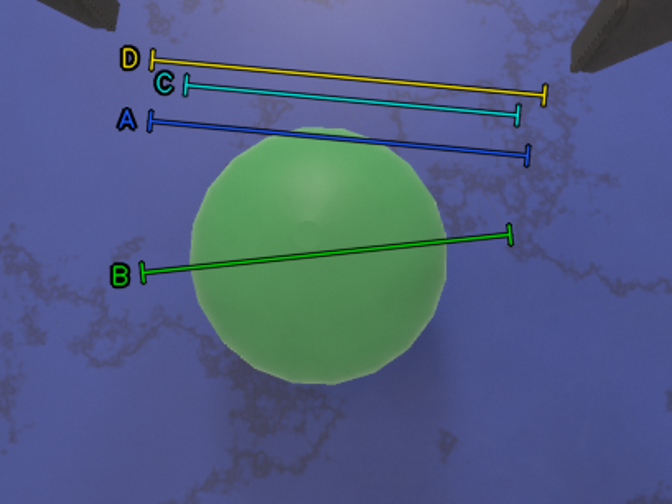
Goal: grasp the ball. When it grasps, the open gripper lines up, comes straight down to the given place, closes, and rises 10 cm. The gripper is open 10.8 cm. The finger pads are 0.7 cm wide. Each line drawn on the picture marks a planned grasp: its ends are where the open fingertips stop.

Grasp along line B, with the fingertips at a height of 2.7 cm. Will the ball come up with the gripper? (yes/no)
yes
